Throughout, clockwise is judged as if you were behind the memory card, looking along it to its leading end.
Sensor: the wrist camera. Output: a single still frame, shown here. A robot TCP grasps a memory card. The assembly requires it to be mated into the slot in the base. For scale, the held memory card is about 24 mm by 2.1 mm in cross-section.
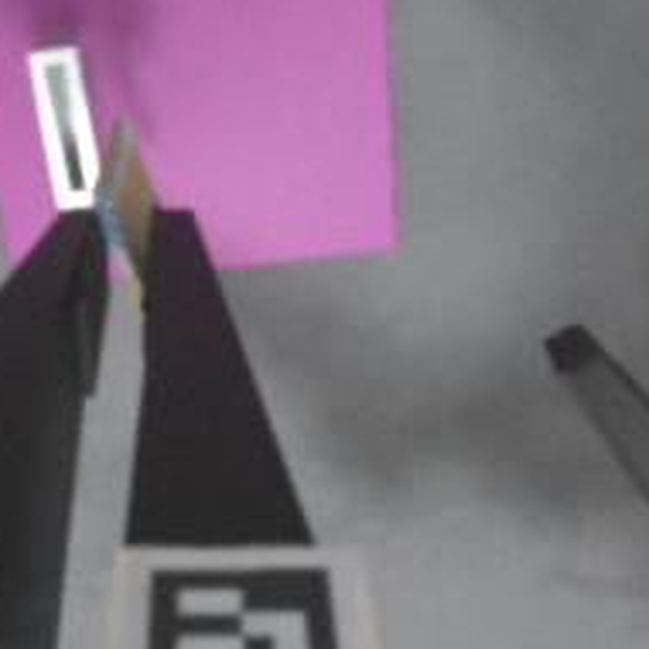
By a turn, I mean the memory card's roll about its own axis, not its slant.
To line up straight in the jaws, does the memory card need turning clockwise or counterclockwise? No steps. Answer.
Clockwise
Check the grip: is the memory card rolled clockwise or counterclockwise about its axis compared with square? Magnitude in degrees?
18° counterclockwise
